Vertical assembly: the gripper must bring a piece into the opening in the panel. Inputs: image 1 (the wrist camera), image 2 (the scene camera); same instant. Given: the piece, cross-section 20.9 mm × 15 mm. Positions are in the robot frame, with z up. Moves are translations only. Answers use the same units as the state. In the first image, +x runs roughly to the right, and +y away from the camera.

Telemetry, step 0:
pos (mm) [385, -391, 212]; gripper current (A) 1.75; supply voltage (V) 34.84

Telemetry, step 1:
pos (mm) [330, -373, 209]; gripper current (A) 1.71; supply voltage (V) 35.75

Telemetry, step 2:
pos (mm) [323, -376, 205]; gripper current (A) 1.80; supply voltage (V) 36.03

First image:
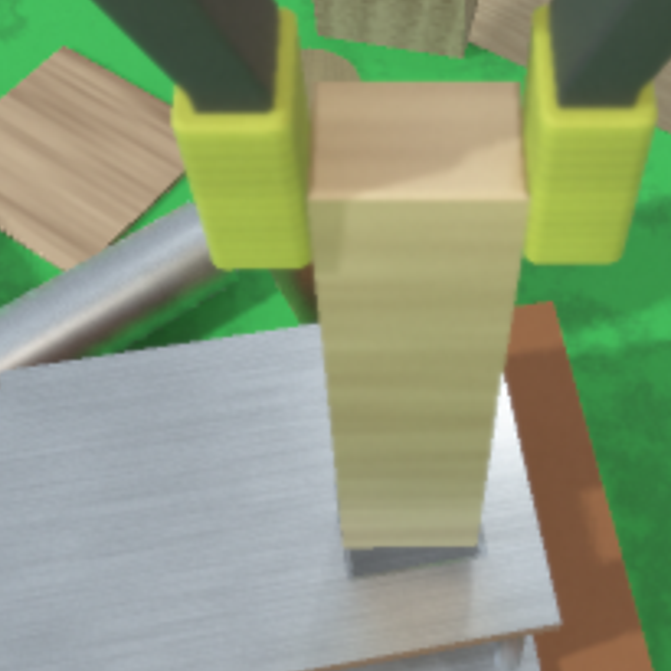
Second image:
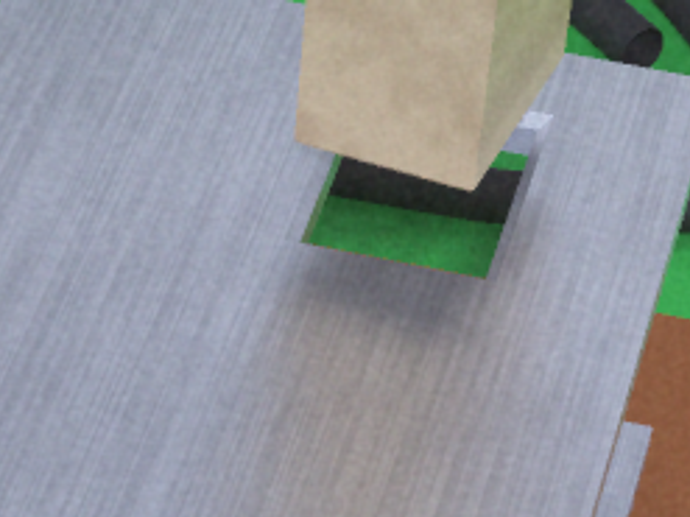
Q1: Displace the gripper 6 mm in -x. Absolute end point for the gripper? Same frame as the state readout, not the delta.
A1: [317, -376, 205]
